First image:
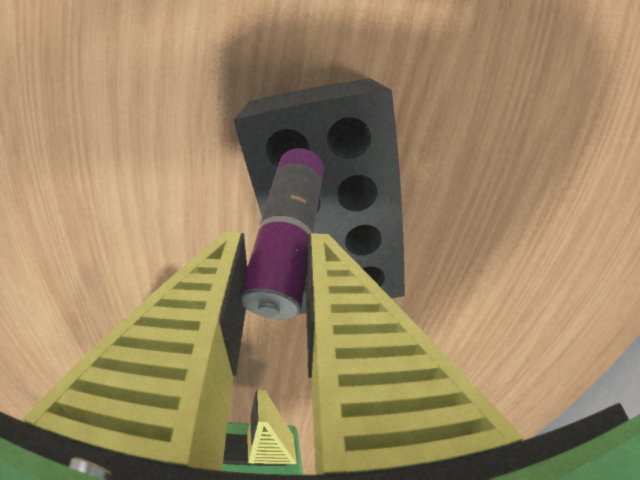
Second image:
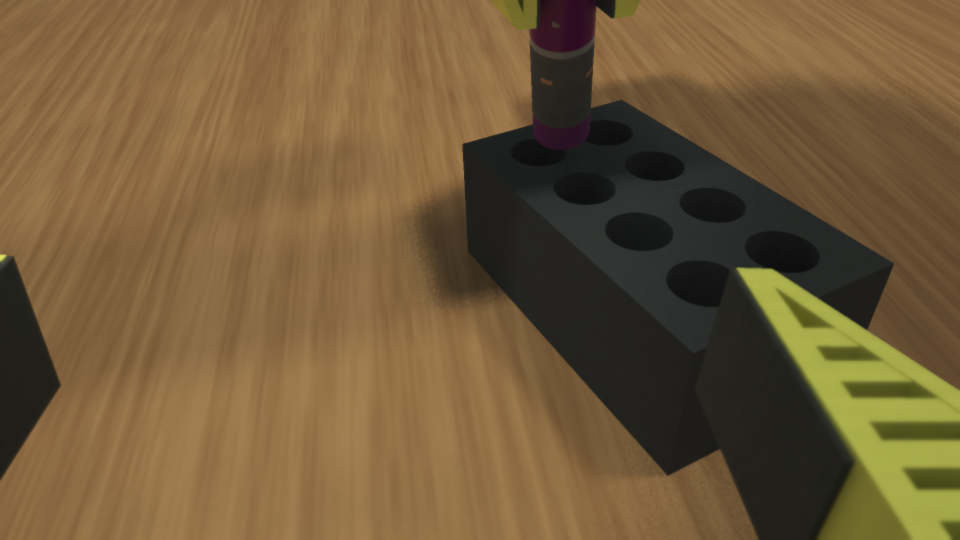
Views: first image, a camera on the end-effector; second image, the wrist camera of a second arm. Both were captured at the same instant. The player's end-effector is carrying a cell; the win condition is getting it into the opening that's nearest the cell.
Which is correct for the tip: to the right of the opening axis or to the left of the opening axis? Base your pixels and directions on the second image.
right

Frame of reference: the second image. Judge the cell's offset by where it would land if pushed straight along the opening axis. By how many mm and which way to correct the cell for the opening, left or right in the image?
6 mm left

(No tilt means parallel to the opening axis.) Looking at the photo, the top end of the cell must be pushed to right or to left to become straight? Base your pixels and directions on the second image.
right

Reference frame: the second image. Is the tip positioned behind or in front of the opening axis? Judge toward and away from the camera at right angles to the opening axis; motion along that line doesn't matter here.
in front

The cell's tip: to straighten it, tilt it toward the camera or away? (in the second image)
Toward, by 19°.
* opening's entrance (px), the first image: (287, 150)
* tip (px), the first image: (301, 165)
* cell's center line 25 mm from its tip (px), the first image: (287, 223)
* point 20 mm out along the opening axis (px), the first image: (284, 172)
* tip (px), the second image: (561, 130)
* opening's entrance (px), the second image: (538, 152)
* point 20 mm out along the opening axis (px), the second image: (540, 79)
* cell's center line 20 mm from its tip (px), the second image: (561, 68)
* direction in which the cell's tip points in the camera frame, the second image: [0.09, 0.54, 0.84]
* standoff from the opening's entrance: 7 mm
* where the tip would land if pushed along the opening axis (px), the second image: (560, 154)
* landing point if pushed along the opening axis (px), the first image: (301, 158)
